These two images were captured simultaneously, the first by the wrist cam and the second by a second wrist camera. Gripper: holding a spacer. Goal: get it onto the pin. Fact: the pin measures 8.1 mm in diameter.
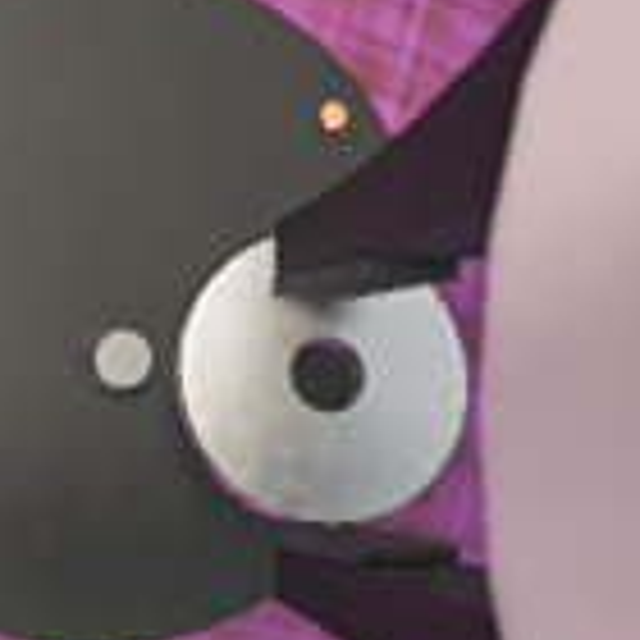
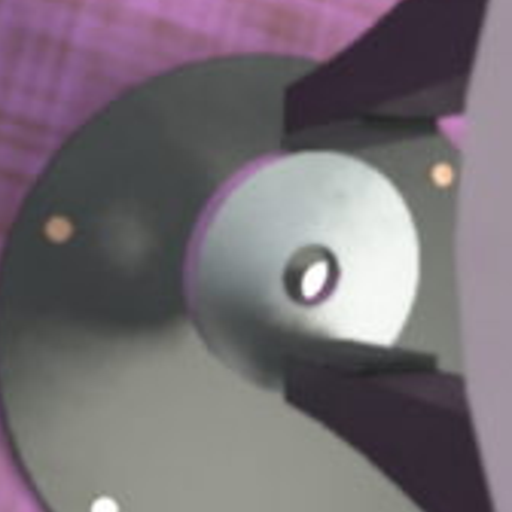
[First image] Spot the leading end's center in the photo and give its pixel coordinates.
(316, 382)

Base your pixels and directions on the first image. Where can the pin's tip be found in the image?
(123, 358)

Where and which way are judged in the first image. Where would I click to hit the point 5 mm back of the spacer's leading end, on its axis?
(328, 374)

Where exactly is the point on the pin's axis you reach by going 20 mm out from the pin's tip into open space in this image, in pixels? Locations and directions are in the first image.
(160, 364)

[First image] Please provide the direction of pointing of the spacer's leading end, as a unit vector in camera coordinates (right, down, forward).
[-0.23, 0.18, 0.96]

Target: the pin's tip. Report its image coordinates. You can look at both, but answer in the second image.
(325, 286)

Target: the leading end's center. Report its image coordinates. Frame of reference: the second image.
(296, 269)

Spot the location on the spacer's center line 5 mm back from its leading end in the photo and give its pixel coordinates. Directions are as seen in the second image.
(311, 275)

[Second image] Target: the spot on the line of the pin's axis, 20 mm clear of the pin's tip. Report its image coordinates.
(371, 281)

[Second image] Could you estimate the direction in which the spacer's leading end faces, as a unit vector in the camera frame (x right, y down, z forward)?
[-0.41, -0.18, 0.89]

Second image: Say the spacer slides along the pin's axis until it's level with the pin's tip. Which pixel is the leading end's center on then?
(233, 278)

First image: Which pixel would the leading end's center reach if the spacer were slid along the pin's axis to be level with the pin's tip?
(239, 371)

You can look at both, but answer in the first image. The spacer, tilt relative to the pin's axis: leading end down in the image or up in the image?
down

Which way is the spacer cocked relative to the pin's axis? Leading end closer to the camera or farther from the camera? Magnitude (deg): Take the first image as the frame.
farther, 7 degrees

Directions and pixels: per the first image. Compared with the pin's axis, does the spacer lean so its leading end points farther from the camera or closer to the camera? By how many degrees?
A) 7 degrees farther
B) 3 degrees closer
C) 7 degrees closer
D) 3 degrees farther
A

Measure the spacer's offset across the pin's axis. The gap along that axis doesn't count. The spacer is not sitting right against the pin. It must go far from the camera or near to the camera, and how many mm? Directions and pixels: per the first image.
Near to the camera, by 18 mm.

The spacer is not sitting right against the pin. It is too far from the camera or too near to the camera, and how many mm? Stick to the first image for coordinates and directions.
Too far from the camera, by 18 mm.

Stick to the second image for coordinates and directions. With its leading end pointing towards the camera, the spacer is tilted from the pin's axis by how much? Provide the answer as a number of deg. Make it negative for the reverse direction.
4

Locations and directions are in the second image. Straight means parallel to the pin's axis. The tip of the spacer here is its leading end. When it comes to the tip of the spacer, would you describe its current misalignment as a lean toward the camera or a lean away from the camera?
Toward

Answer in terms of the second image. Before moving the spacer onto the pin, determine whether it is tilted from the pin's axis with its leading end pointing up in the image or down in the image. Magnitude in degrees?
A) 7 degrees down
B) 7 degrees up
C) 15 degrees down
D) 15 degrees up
D

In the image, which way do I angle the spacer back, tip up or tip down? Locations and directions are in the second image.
Tip down
